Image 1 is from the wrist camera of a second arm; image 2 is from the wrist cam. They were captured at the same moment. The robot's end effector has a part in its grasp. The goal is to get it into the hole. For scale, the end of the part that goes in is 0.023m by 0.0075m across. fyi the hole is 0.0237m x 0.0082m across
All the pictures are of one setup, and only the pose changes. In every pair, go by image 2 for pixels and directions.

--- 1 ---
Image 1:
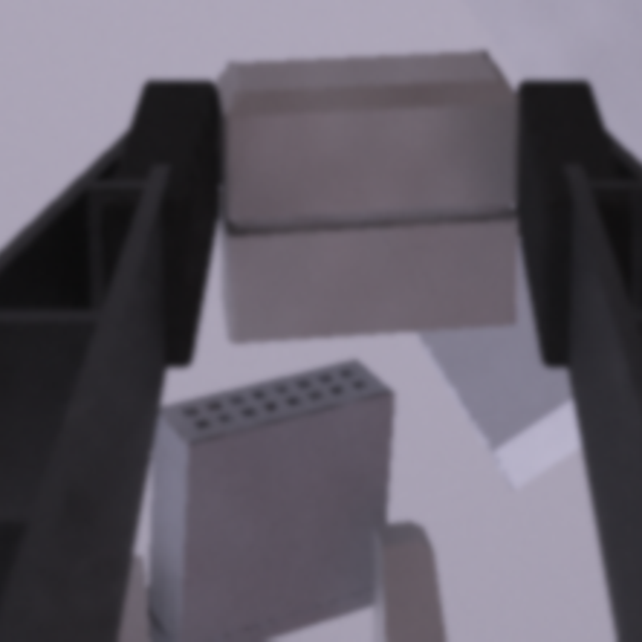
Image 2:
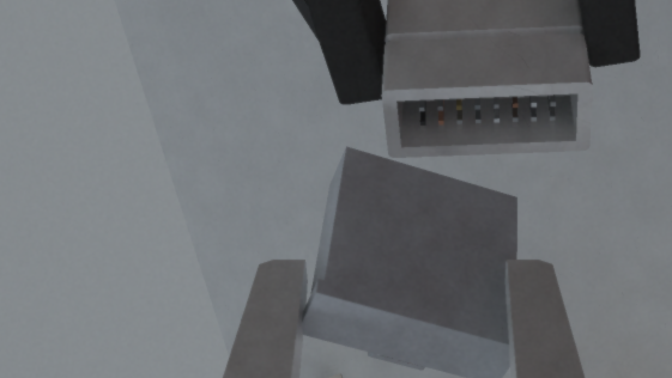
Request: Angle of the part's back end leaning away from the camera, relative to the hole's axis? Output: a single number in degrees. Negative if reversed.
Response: 2
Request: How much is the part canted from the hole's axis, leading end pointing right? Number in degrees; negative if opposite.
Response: 3
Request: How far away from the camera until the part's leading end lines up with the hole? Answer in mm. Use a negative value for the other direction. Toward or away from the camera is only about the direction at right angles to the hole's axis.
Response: -2.6
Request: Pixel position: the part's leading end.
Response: (423, 189)
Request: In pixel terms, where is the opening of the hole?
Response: (487, 121)

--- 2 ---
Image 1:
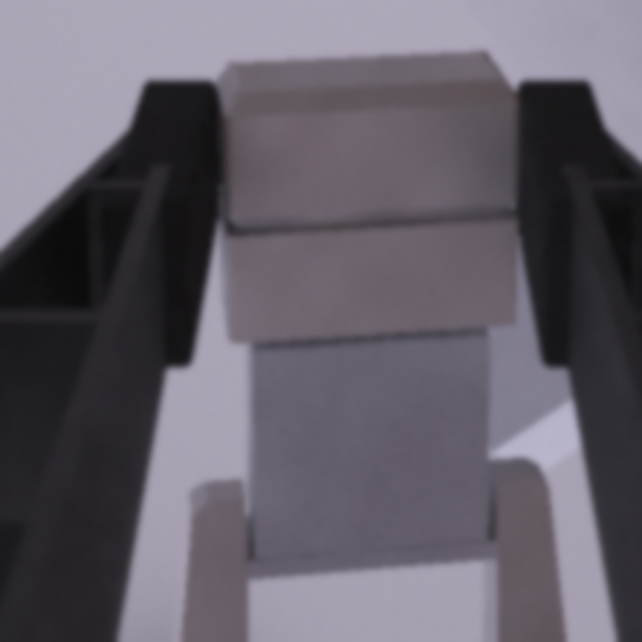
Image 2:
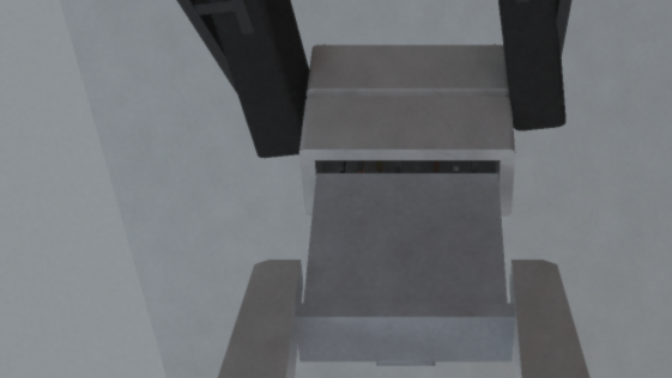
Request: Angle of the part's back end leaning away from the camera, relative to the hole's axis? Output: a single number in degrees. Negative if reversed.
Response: 0
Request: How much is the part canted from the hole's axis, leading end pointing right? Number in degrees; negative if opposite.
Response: 0
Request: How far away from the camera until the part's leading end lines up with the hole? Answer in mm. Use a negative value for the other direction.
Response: 0.0
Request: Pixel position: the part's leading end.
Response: (407, 193)
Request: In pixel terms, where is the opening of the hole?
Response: (407, 183)

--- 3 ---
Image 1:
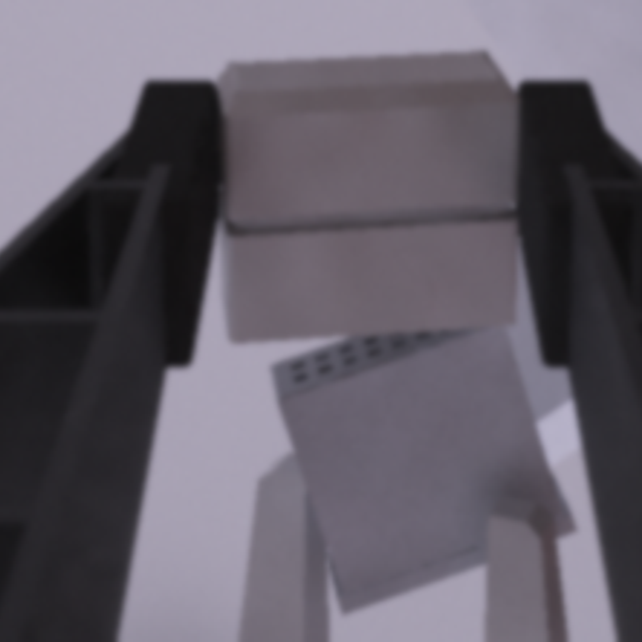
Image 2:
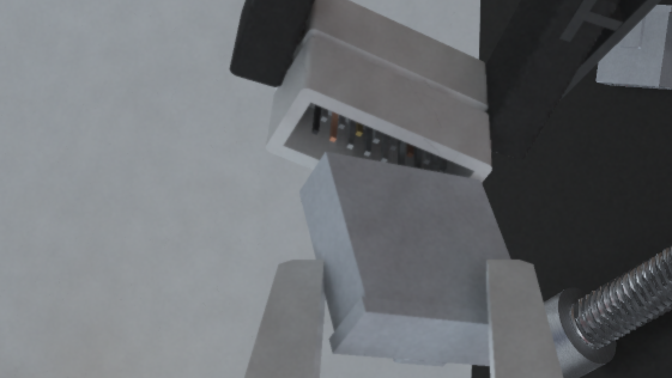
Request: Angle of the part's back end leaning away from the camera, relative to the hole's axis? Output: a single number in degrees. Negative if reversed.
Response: 7
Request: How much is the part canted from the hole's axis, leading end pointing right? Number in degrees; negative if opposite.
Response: -15
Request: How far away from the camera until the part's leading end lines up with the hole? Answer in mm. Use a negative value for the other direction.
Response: -0.8
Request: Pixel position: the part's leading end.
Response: (391, 183)
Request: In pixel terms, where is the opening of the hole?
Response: (379, 158)

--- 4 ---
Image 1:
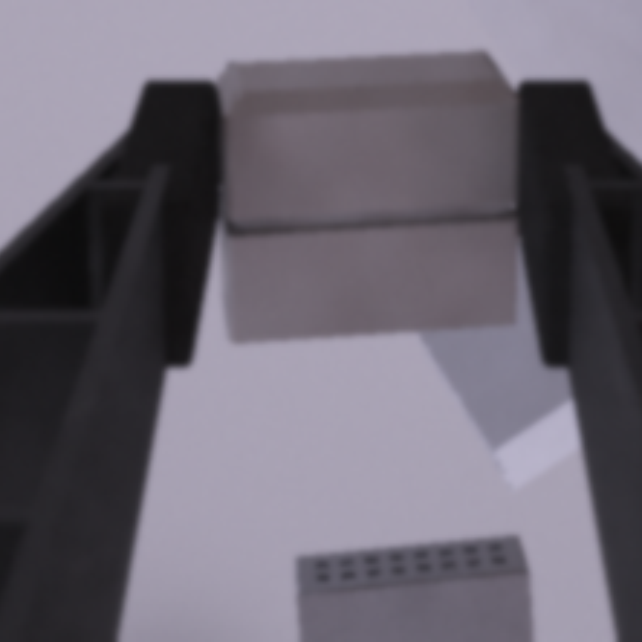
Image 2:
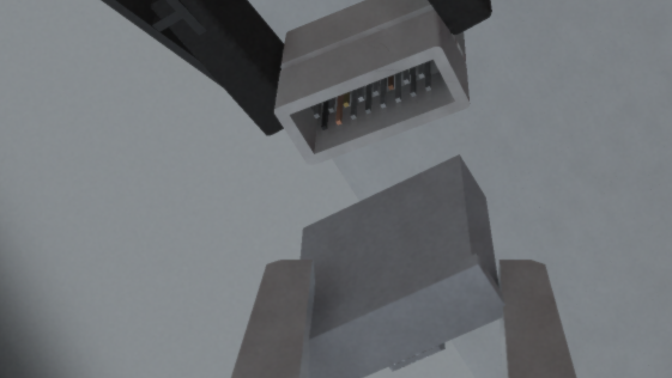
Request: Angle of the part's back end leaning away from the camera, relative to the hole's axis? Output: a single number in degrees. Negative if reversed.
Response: -6
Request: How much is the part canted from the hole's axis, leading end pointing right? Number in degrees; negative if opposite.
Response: -1
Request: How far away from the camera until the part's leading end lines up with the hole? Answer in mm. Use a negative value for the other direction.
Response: 2.7
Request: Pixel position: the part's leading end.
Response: (393, 211)
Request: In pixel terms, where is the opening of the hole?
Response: (371, 108)

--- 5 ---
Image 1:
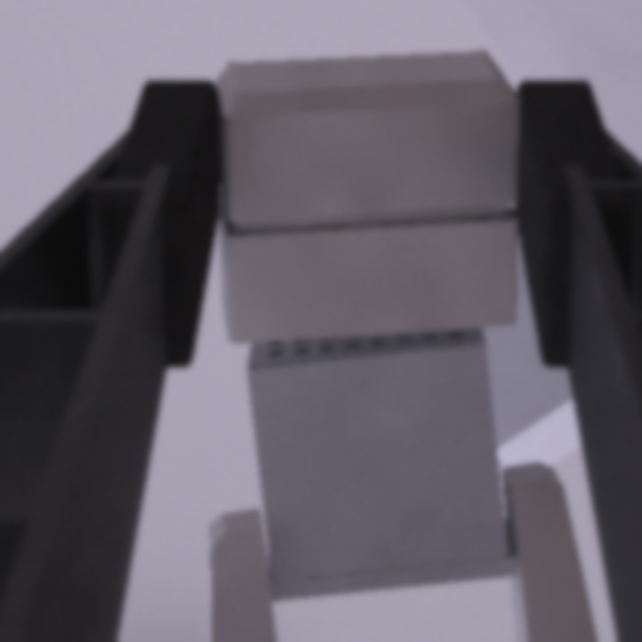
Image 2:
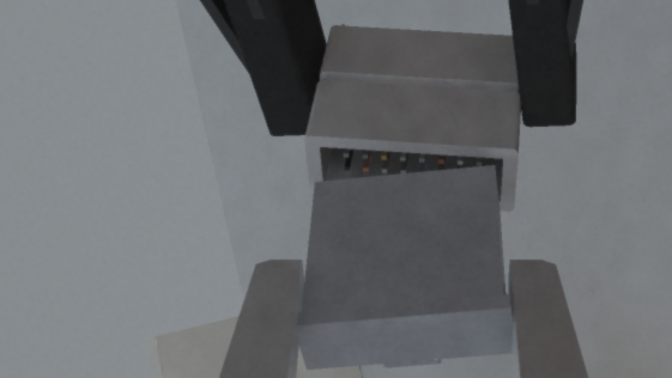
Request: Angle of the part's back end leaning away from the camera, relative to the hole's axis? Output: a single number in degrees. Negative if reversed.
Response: -5
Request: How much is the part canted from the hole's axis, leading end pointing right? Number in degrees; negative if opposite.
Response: -5
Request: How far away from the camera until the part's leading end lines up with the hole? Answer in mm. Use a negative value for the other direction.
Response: 0.0
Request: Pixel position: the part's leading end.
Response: (408, 193)
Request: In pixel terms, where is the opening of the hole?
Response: (411, 174)

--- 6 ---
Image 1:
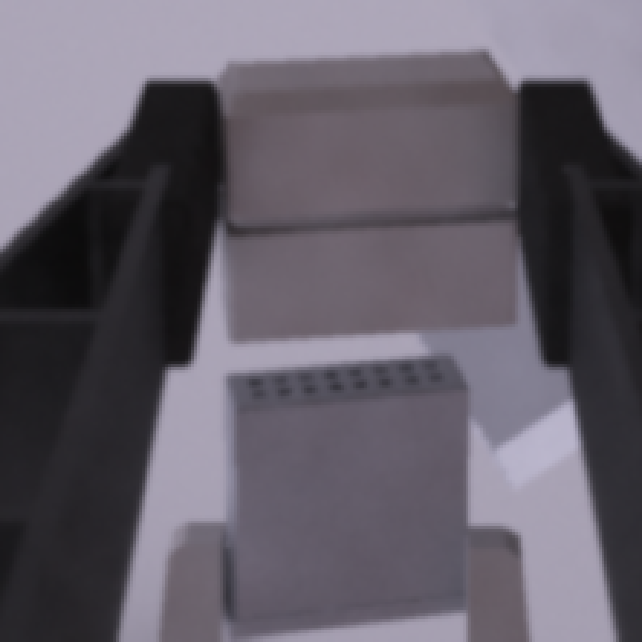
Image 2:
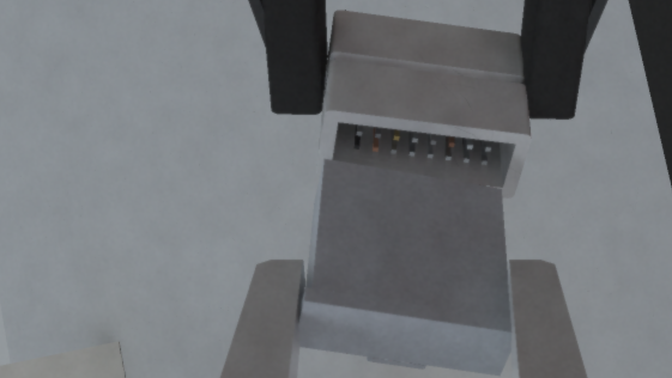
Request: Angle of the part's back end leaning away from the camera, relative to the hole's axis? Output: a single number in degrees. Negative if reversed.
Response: -1
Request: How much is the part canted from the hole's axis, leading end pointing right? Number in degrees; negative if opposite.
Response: 0
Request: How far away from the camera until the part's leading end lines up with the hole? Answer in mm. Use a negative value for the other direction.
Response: 0.4
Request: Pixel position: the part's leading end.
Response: (407, 193)
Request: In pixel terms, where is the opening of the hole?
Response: (422, 155)
